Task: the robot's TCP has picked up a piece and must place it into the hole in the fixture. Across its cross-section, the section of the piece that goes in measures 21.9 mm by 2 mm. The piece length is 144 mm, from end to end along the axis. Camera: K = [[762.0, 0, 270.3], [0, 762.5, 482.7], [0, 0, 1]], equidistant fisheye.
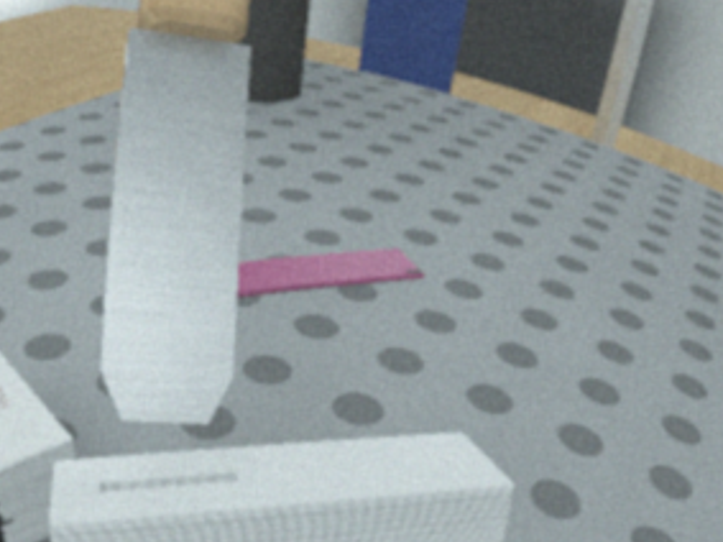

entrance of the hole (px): (168, 481)
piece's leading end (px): (164, 422)
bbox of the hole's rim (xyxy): [99, 471, 238, 492]
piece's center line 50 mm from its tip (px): (182, 132)
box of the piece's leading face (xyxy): [120, 420, 208, 423]
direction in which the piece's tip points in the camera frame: [-0.04, 1.00, 0.06]
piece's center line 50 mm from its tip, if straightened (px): (158, 106)
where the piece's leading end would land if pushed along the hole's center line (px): (166, 475)
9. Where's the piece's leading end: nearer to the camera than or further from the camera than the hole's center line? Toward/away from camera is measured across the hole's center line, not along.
further
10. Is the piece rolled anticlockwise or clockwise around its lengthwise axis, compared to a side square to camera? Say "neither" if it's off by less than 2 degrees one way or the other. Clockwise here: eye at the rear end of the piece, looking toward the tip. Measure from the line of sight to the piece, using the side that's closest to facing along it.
anticlockwise
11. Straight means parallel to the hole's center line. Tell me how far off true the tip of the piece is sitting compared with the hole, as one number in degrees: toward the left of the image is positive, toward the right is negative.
5°
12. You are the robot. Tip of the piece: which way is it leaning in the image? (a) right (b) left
b
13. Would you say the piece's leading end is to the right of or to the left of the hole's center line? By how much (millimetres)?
left, 0.2 mm
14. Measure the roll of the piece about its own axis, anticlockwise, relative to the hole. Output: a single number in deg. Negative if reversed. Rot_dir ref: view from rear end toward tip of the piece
6
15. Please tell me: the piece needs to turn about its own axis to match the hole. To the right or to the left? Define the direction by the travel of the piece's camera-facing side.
left
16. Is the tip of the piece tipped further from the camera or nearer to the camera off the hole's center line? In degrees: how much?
nearer, 24 degrees
